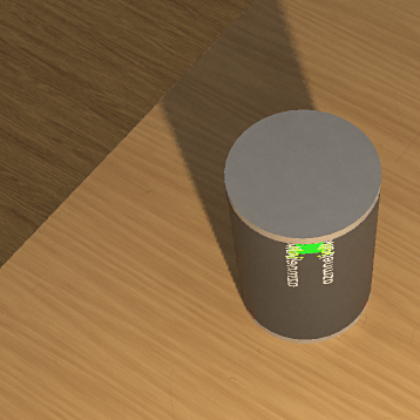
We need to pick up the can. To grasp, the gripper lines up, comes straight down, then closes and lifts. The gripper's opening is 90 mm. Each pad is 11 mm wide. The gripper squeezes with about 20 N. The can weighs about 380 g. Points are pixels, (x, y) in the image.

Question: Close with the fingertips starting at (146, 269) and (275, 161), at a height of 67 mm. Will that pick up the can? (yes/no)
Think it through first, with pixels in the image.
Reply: Way in: a finger hits the can at (278, 113).
Answer: no
